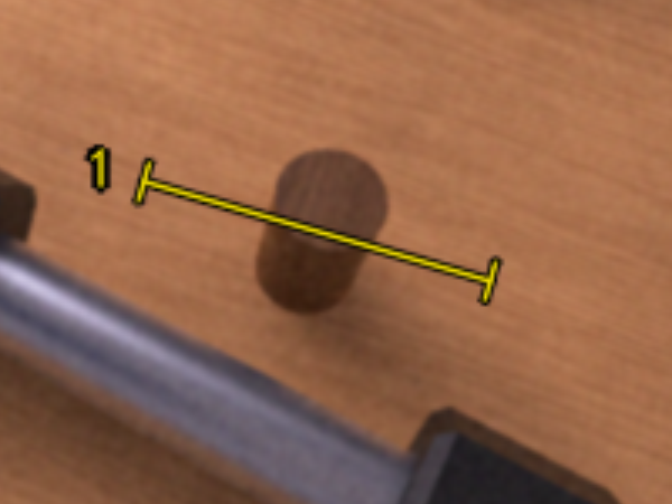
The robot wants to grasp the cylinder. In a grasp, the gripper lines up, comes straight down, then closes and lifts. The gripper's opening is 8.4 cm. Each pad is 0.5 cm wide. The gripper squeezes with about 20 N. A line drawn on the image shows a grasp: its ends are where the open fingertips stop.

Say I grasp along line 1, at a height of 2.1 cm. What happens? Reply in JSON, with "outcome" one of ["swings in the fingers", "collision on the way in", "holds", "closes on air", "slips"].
{"outcome": "holds"}
